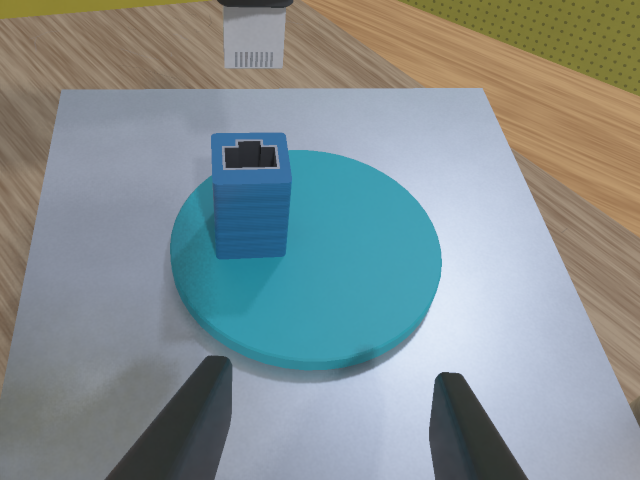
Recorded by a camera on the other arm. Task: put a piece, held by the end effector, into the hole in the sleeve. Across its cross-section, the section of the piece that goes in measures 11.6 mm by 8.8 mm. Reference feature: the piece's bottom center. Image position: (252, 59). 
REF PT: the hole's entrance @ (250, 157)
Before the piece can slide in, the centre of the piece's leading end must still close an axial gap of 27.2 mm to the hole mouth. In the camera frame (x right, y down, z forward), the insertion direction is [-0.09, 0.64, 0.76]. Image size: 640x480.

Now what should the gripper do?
It's lined up and straight, so guide it straight in.
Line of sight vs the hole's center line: 47 degrees
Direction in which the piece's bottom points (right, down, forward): [-0.09, 0.64, 0.76]
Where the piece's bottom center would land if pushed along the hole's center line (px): (251, 157)
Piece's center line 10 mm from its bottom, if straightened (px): (253, 15)
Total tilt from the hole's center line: 0 degrees
